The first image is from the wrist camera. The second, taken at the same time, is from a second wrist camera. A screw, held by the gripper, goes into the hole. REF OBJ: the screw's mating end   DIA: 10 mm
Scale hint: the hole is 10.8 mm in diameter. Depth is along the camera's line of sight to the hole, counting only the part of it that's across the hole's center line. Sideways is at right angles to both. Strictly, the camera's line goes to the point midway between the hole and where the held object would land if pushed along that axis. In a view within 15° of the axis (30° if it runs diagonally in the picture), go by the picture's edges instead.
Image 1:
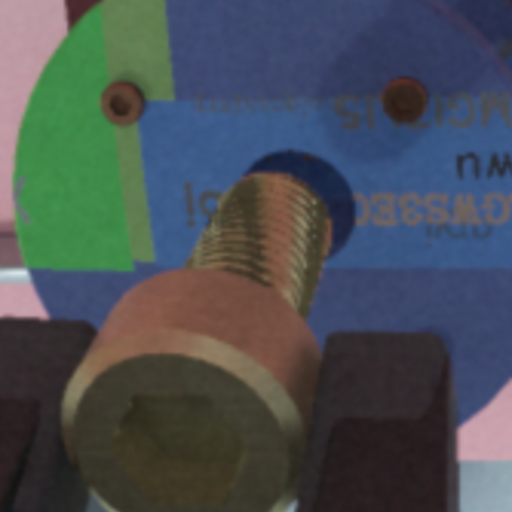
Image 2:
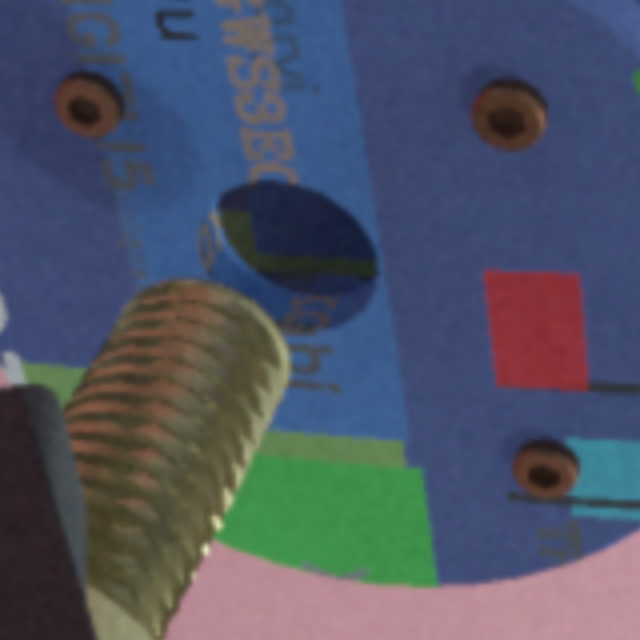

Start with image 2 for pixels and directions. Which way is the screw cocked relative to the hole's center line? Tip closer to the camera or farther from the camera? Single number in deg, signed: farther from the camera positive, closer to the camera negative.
3

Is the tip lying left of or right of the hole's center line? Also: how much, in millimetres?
2 mm left

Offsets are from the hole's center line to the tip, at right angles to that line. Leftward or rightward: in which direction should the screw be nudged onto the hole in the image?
Rightward

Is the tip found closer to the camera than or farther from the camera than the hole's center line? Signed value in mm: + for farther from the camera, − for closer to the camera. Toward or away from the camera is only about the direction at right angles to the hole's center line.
1

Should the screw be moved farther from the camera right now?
No
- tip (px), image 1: (274, 225)
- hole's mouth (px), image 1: (295, 208)
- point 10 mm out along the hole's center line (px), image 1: (269, 253)
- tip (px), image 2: (206, 347)
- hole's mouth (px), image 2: (287, 257)
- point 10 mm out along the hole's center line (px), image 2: (230, 370)
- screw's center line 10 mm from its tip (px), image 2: (141, 464)
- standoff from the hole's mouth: 9 mm
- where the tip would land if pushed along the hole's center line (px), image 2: (256, 253)
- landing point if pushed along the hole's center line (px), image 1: (296, 188)

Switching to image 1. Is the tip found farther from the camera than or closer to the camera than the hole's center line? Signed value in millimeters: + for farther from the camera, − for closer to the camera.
-2

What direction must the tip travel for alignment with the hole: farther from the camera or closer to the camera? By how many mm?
2 mm farther
